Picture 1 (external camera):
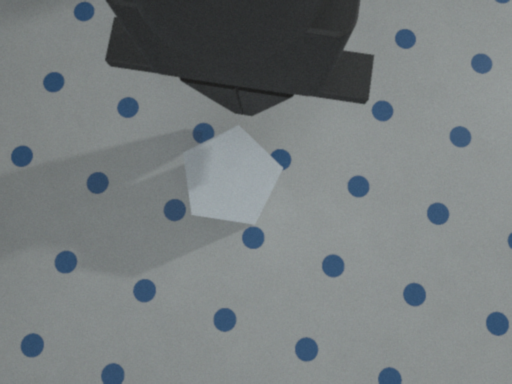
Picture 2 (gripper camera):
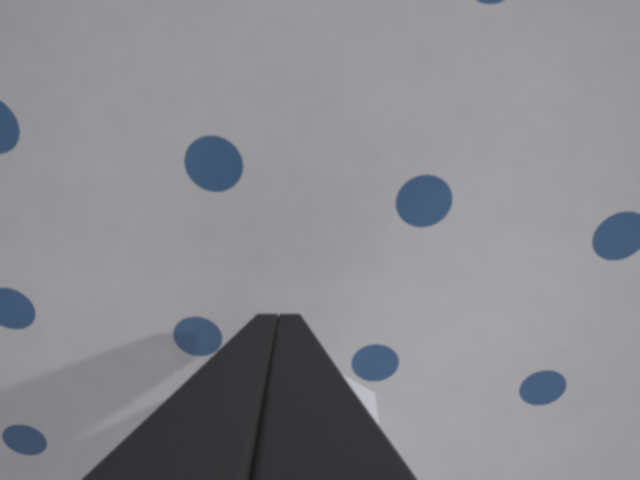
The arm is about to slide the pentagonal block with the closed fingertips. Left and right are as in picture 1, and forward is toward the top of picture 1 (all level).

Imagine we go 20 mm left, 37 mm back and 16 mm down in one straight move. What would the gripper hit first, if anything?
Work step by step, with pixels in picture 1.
Path of the gripper's tip: (244, 108) to (213, 174)
Height above the table: 15 mm to -1 mm
After 10 mm, a finger hits the pentagonal block at (238, 125).
Answer: The pentagonal block
